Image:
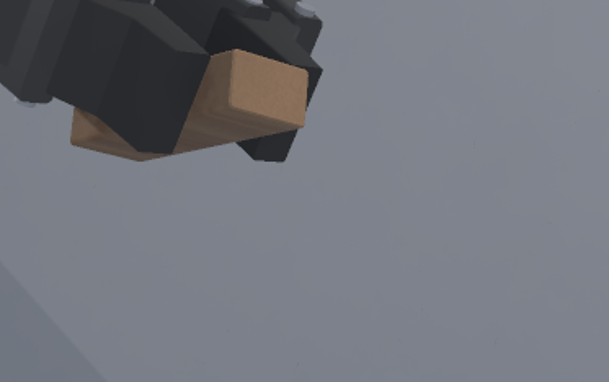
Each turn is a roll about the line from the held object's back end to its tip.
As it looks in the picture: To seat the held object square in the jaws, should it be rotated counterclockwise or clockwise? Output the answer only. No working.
Counterclockwise
